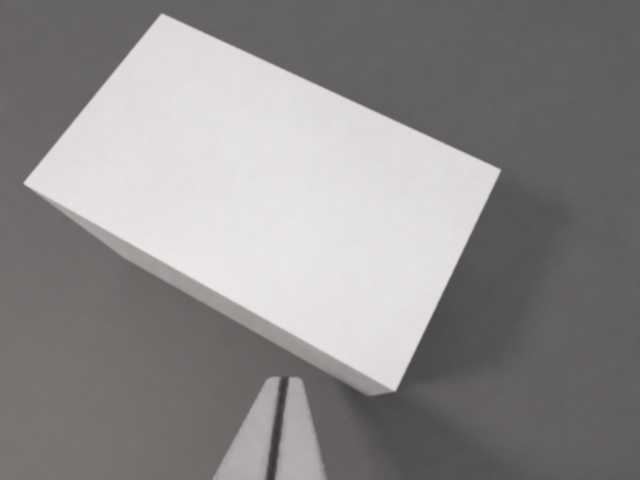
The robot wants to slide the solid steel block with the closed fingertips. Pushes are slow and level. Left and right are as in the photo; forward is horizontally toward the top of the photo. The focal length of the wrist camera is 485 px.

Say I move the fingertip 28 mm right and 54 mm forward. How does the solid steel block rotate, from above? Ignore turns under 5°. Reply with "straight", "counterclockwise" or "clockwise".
counterclockwise

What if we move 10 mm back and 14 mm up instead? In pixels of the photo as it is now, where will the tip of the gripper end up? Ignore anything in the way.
(279, 425)

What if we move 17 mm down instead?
(289, 385)

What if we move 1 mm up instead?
(284, 382)
